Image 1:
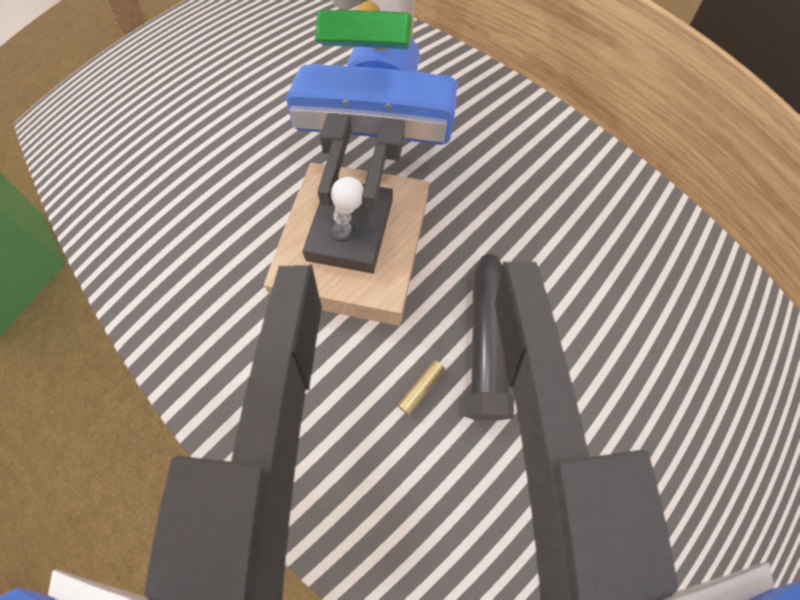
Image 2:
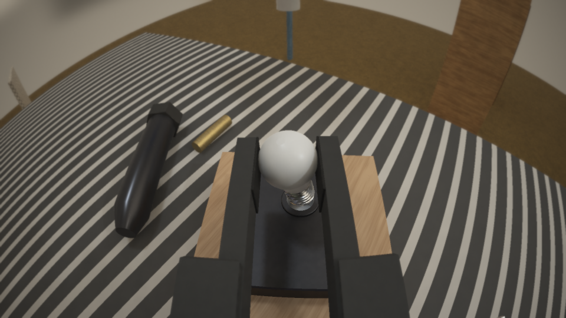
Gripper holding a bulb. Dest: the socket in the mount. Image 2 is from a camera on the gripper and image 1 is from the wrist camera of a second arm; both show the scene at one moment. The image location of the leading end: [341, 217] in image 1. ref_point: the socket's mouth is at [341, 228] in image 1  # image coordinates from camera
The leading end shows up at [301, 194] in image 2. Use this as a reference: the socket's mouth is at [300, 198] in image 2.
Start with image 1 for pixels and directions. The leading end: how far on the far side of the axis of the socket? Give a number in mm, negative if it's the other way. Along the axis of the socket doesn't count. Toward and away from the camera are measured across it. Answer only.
3.7
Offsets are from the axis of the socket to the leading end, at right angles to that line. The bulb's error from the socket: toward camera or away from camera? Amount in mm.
Away from camera, 3.7 mm.
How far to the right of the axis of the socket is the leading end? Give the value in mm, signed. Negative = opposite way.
1.4
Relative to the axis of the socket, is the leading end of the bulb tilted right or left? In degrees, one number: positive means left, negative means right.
14
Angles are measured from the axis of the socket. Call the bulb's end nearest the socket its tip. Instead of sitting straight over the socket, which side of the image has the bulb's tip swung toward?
Left
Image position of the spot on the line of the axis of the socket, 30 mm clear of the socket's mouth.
[338, 207]
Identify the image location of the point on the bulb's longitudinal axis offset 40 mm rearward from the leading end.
[350, 184]
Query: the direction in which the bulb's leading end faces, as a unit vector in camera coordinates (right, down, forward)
[-0.25, 0.43, 0.87]
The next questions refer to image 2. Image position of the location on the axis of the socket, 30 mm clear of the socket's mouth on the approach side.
[302, 161]
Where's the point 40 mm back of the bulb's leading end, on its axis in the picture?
[281, 143]
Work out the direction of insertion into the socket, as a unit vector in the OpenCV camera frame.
[0.02, 0.68, 0.73]
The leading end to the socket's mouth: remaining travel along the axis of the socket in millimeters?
9.8 mm
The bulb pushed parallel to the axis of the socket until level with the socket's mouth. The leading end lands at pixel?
[300, 205]
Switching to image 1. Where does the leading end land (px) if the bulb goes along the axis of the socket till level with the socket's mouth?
[343, 224]
